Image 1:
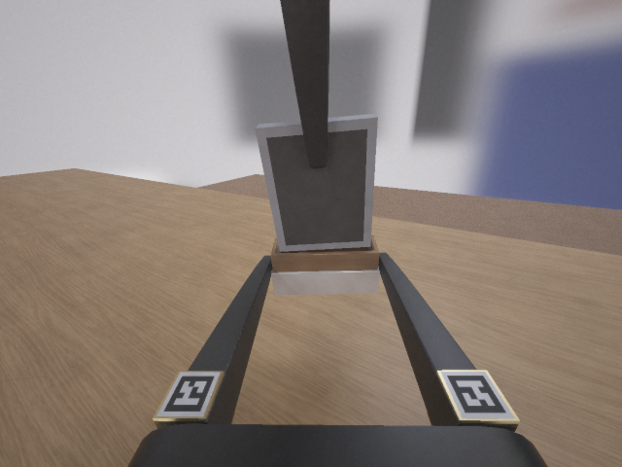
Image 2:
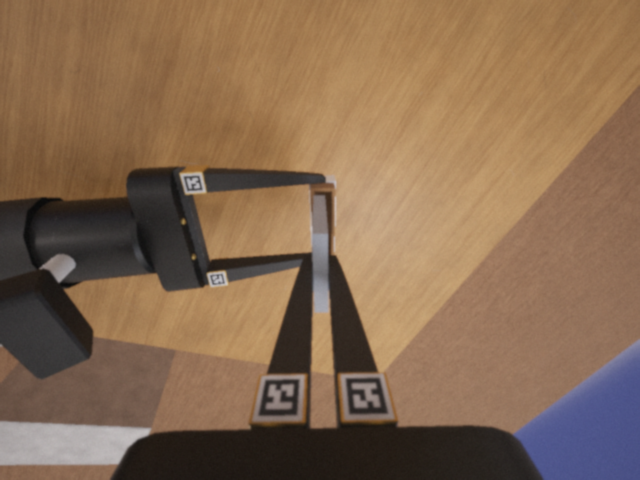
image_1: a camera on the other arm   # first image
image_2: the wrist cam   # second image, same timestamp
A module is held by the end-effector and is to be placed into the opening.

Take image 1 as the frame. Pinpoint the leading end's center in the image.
(324, 245)
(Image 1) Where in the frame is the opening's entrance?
(324, 244)
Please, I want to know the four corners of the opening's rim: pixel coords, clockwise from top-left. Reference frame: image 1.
(278, 239), (369, 237), (373, 249), (275, 252)
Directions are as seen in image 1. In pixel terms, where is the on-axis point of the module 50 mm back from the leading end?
(319, 175)
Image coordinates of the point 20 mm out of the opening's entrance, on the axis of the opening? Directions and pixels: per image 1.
(323, 220)
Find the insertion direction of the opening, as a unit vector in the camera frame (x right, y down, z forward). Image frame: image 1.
[0.05, 0.83, 0.56]
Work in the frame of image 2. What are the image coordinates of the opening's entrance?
(323, 226)
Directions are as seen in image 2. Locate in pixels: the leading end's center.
(319, 227)
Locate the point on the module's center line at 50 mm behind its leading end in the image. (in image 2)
(320, 254)
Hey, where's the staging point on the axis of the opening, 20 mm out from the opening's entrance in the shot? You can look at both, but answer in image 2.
(324, 236)
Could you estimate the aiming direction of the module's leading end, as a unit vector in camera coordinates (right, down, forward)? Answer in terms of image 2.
[-0.01, -0.44, 0.90]
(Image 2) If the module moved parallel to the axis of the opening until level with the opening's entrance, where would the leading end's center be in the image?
(319, 226)
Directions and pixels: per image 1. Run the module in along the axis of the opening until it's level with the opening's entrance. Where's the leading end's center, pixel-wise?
(324, 247)
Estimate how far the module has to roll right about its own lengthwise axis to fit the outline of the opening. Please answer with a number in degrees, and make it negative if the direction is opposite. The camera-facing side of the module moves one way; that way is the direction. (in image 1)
0
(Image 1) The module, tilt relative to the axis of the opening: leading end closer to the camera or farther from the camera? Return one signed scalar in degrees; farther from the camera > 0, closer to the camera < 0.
1
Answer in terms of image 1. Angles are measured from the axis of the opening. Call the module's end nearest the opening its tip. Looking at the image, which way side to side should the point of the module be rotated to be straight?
Left
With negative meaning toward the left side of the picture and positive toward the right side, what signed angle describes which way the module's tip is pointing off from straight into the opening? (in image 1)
+2°
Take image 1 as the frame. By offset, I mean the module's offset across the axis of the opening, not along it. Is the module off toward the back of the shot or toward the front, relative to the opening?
Toward the front
